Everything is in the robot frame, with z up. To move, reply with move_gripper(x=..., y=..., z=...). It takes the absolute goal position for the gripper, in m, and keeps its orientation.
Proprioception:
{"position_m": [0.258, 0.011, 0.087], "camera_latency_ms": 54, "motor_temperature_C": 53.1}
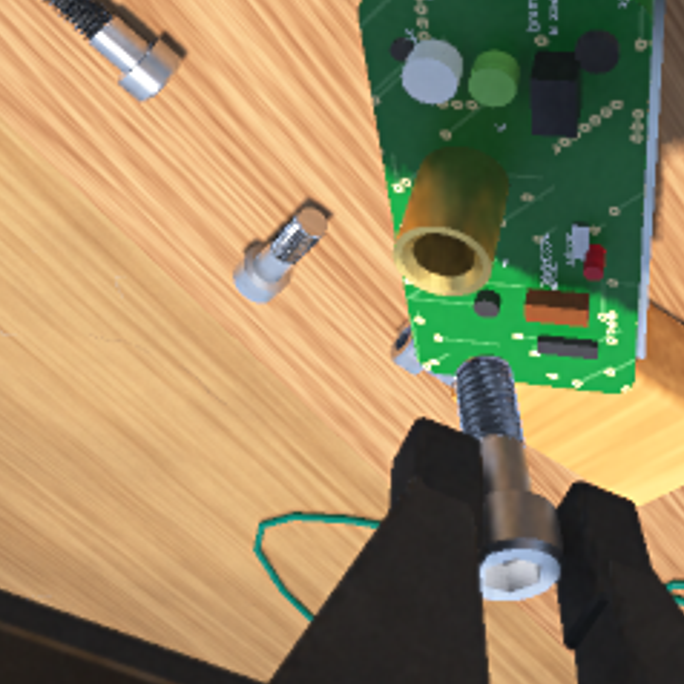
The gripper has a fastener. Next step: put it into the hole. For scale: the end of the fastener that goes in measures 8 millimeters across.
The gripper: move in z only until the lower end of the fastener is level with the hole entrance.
move_gripper(x=0.258, y=0.011, z=0.078)
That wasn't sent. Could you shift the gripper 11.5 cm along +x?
move_gripper(x=0.373, y=0.011, z=0.087)
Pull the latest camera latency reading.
54 ms
